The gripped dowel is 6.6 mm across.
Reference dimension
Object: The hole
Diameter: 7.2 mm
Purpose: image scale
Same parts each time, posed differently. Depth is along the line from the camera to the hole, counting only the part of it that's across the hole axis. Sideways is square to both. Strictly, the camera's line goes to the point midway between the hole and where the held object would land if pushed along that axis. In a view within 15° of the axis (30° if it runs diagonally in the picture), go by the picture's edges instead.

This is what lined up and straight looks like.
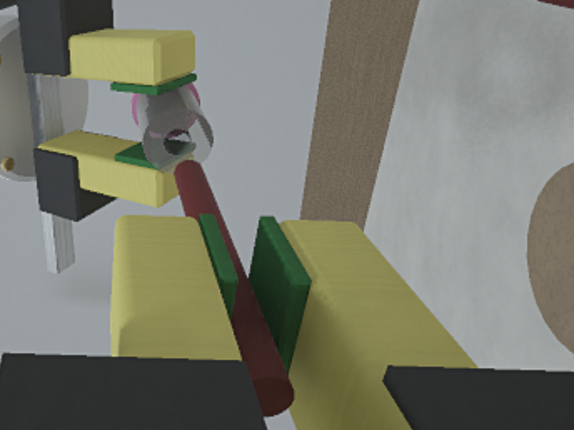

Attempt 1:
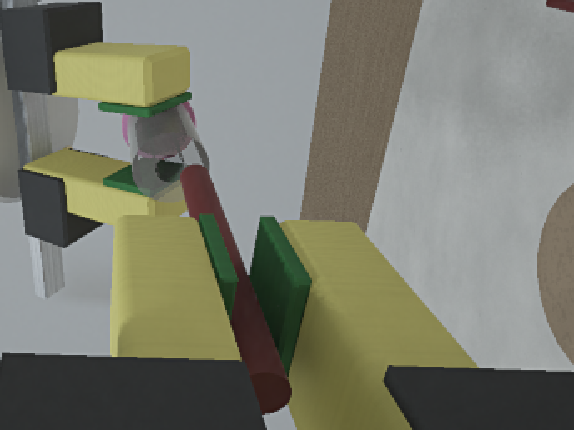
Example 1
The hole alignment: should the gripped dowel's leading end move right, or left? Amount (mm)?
4.6 mm left
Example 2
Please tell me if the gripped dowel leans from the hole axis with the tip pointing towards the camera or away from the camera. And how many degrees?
2 degrees away
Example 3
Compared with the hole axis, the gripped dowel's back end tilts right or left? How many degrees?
1 degree left
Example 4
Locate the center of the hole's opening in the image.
[170, 168]

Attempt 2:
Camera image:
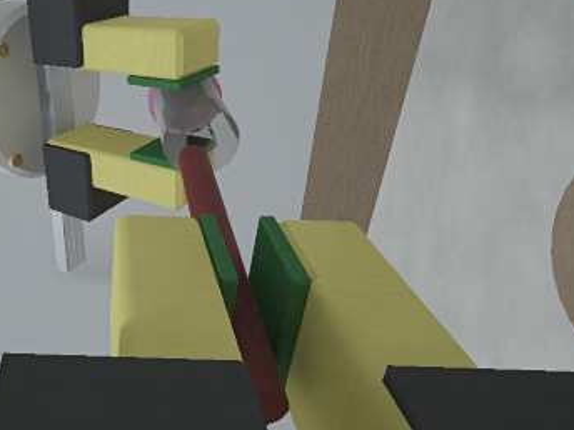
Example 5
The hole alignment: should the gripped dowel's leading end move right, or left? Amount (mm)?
2.9 mm right
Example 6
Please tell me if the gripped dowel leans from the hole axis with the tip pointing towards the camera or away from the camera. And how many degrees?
3 degrees towards
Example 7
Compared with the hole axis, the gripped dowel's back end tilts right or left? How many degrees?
2 degrees left
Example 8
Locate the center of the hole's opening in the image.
[201, 141]

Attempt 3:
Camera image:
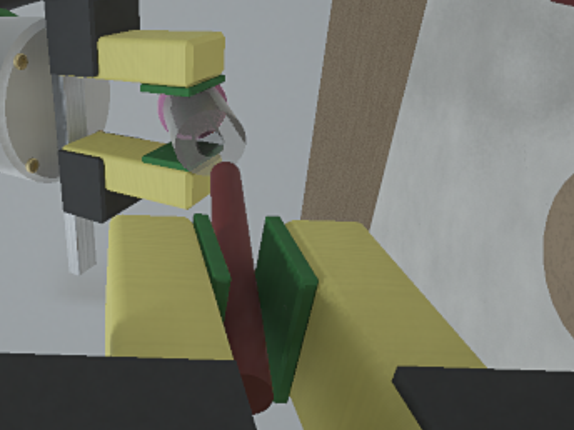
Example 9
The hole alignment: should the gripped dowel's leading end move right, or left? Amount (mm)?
0.0 mm
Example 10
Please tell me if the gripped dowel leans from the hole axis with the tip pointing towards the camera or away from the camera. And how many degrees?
5 degrees away
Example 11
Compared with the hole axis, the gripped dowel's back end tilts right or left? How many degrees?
9 degrees left
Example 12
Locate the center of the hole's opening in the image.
[210, 143]

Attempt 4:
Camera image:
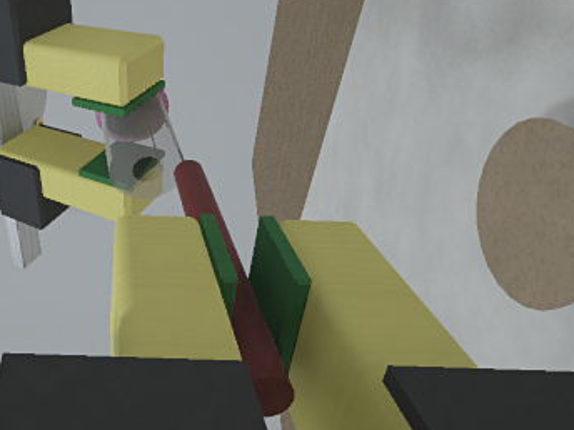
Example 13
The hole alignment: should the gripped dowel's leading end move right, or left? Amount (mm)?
8.8 mm left
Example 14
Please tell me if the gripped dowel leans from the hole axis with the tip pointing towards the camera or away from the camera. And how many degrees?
11 degrees away
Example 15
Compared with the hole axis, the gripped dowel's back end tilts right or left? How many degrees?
1 degree left
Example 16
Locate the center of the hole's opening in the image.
[147, 169]

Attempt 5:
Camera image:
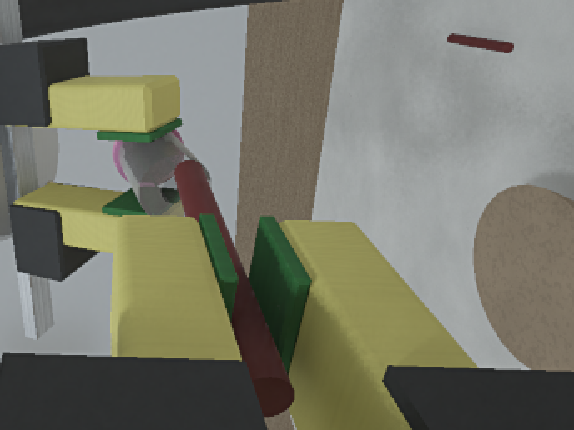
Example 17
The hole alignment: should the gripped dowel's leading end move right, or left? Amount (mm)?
0.4 mm left
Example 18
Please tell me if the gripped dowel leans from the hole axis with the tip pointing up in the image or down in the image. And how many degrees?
5 degrees up
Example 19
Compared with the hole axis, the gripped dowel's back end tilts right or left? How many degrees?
8 degrees left
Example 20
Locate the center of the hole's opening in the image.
[175, 190]

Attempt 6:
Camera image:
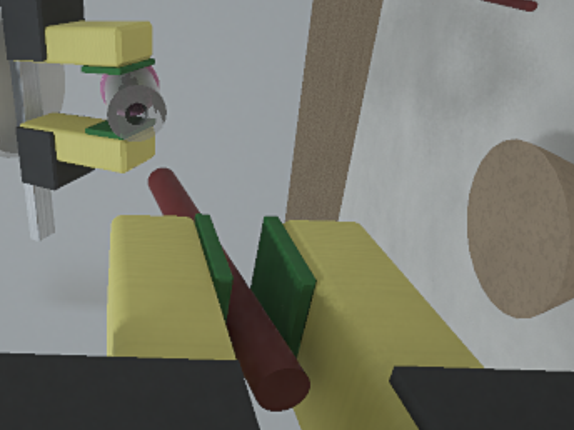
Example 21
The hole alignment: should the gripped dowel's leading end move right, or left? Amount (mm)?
1.6 mm left
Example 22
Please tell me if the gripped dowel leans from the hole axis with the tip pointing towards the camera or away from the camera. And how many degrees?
1 degree away
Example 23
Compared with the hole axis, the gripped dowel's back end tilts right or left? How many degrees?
6 degrees right
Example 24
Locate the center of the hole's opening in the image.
[136, 114]

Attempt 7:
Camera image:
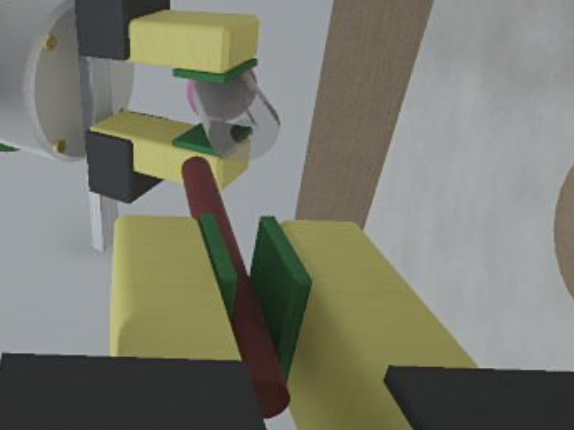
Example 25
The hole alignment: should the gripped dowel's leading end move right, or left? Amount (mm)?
13.8 mm right
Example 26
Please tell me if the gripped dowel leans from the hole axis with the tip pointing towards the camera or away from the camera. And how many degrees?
4 degrees away
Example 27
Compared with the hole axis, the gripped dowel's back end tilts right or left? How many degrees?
0 degrees
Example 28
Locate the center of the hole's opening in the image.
[244, 131]
